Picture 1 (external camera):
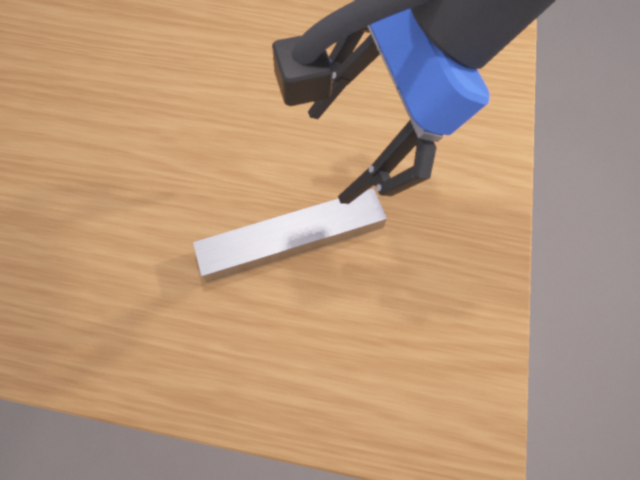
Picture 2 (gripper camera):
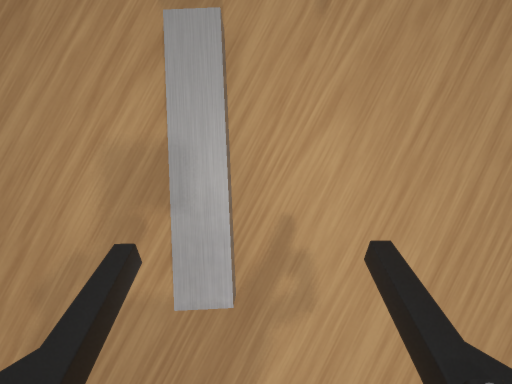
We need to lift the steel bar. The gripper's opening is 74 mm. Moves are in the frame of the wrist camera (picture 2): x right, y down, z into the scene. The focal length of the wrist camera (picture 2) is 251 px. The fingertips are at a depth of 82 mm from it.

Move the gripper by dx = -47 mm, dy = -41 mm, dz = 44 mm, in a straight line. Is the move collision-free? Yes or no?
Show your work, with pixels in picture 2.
Path of the gripper's tip: (253, 252) to (159, 149)
Height above the table: 71 mm to 28 mm
Nothing is in the way.
Answer: Yes
